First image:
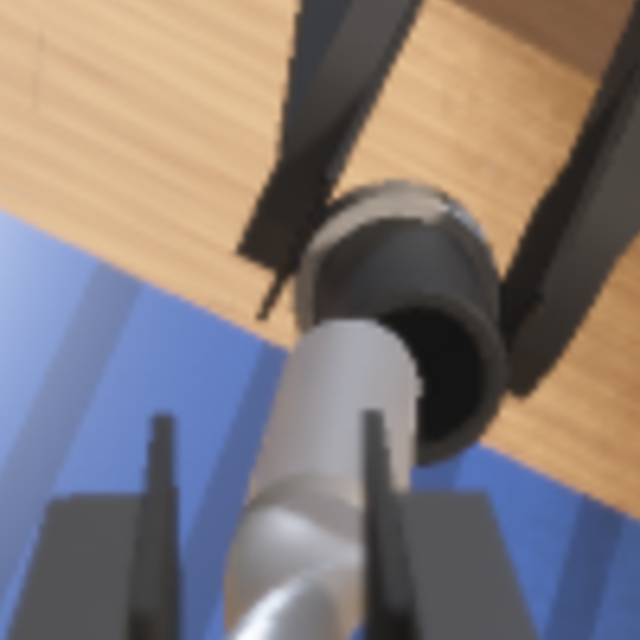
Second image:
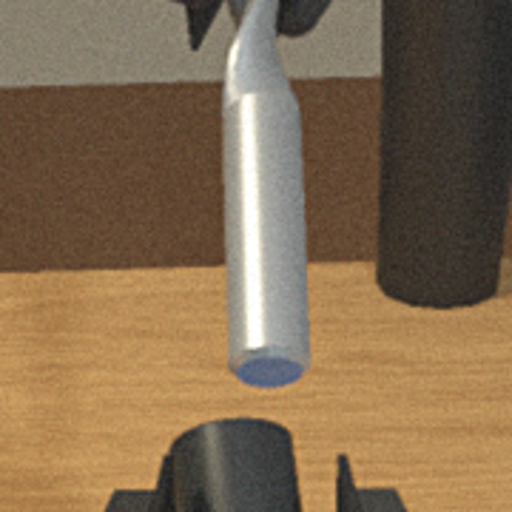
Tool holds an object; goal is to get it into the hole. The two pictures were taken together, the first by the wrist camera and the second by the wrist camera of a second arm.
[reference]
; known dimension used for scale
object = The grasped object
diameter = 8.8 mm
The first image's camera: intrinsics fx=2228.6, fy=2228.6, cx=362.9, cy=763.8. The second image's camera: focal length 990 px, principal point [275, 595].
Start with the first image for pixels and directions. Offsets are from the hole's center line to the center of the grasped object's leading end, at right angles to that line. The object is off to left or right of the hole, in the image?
Left
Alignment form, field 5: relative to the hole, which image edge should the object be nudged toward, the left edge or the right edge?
Right edge
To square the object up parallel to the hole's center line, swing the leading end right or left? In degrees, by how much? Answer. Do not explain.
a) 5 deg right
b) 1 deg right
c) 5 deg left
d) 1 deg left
c
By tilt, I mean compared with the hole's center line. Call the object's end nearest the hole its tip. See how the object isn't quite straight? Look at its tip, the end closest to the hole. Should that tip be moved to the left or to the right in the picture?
Left
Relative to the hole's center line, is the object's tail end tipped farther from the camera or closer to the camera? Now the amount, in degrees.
3 deg closer
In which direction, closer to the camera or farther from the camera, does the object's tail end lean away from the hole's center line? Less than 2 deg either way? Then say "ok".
closer
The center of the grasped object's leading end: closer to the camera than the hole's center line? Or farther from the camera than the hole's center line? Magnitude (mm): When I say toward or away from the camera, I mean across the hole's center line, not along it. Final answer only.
2.9 mm closer
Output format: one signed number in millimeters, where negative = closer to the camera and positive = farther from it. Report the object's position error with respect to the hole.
-2.9
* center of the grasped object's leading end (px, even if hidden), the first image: [350, 383]
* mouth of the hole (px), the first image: [413, 380]
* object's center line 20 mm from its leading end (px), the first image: [331, 483]
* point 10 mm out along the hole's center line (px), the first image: [423, 429]
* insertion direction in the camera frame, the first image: [-0.04, -0.47, 0.88]
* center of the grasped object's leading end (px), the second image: [269, 373]
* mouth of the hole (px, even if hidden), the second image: [230, 442]
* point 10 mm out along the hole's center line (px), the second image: [218, 354]
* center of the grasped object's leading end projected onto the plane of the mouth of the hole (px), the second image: [278, 436]
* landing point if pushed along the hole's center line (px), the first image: [345, 349]
